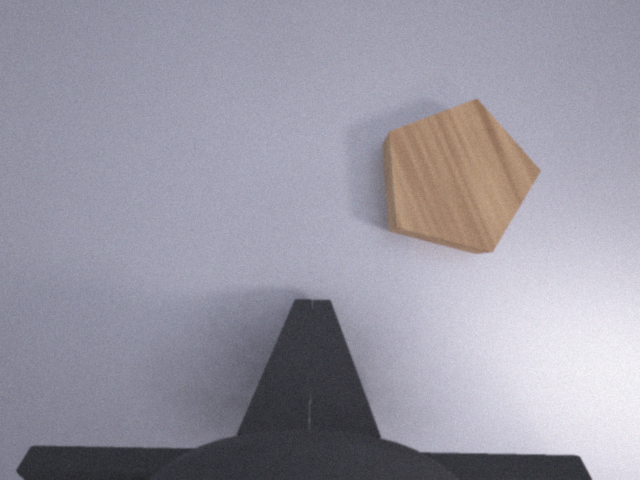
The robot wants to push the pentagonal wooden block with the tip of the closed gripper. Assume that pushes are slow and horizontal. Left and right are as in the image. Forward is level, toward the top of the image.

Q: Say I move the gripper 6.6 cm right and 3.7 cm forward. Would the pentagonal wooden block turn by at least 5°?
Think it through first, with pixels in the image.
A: The push goes from (312, 307) to (480, 211).
In the image, it goes mostly right.
The center of mass is at (452, 179).
The push's line passes below the center of mass.
Pushing right, below the center of mass, turns it counterclockwise.
Answer: Yes.
